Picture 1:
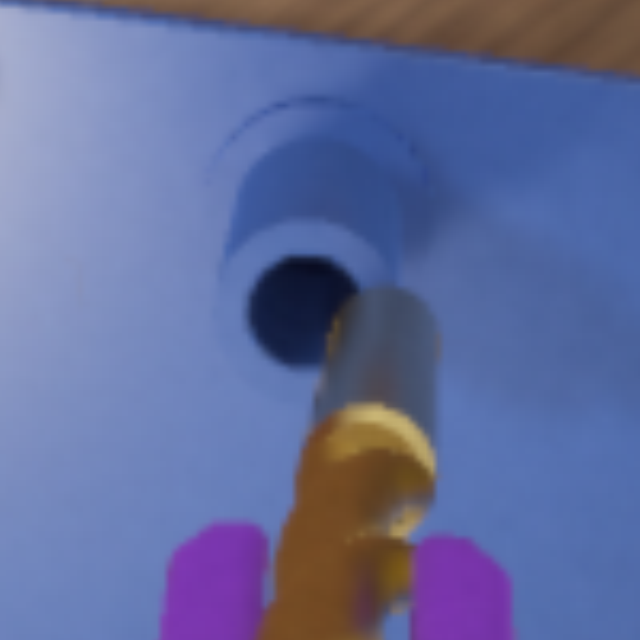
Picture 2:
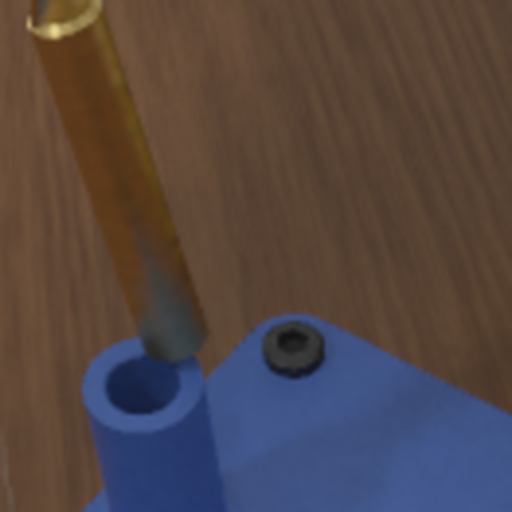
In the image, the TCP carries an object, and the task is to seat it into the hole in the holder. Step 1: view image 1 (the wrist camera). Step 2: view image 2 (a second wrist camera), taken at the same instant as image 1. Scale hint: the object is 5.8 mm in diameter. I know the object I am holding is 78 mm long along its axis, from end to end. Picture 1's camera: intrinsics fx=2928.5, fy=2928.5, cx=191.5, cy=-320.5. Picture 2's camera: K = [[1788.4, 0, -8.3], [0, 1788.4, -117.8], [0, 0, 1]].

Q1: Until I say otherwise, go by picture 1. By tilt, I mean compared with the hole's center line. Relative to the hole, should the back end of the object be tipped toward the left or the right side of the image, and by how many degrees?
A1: Toward the right side, 1.6 degrees
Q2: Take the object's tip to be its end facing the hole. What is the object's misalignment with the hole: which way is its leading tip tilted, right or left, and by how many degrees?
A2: Right, 1.6 degrees
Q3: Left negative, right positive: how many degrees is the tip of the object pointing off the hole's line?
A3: 1.6°
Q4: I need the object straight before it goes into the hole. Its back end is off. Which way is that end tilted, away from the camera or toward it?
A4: Toward the camera.
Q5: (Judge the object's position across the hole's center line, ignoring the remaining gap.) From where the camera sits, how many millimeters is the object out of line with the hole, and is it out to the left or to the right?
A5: 4 mm, to the right
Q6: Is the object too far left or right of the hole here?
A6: right
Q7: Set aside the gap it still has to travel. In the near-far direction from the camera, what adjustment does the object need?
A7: Move it nearer the camera.
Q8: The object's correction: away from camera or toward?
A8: Toward the camera.
